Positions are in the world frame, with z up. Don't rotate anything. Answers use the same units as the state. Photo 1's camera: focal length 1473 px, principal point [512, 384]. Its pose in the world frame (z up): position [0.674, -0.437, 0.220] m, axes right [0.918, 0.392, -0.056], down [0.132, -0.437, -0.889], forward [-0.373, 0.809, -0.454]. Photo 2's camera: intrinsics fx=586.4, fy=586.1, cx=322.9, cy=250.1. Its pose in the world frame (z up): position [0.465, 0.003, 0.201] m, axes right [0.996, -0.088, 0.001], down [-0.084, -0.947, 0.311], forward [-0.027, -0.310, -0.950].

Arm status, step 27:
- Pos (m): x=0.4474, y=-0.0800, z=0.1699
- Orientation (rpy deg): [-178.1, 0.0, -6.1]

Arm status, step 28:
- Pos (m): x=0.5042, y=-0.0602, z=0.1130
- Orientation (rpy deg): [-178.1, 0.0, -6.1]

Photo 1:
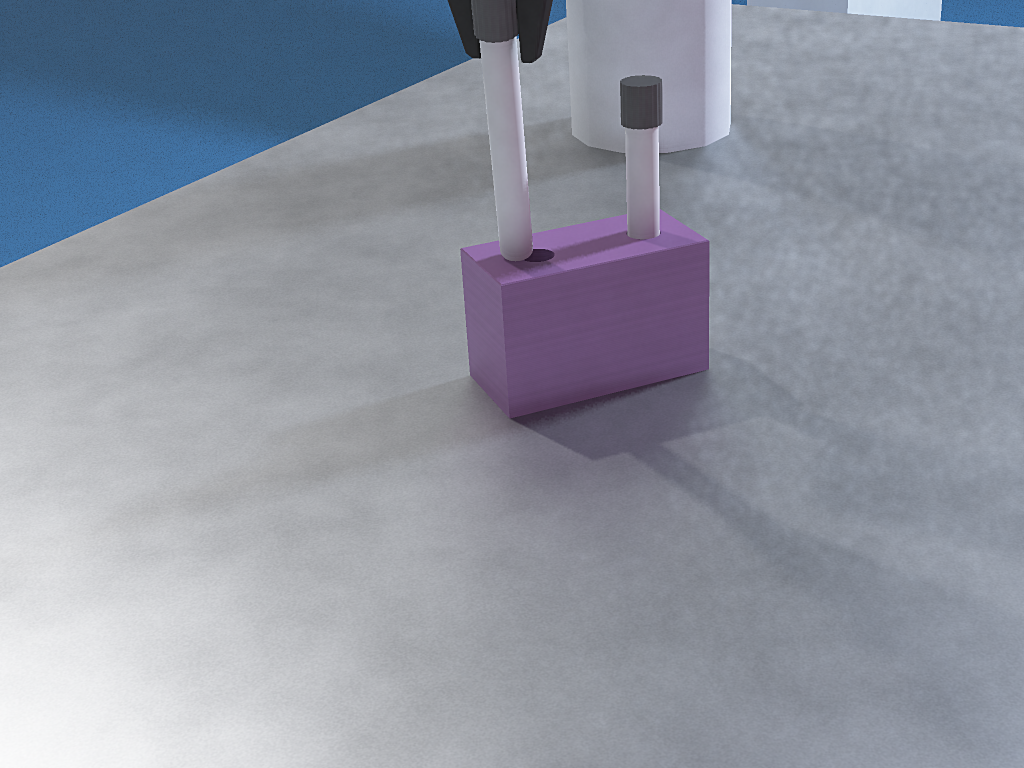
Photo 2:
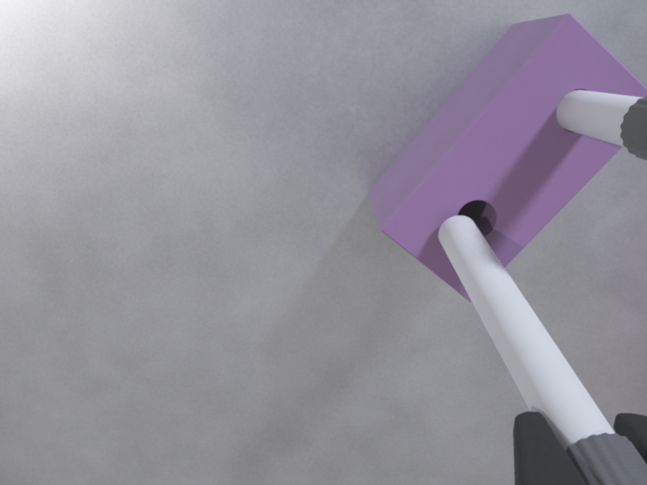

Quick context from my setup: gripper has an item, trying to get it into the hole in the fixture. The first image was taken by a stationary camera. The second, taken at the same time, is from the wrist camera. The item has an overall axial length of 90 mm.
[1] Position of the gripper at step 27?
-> x=0.4474, y=-0.0800, z=0.1699
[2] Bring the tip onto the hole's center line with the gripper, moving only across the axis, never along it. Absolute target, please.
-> x=0.5101, y=-0.0579, z=0.1130
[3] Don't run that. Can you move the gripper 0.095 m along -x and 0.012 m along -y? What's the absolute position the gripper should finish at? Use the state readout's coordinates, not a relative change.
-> x=0.4092, y=-0.0722, z=0.1130
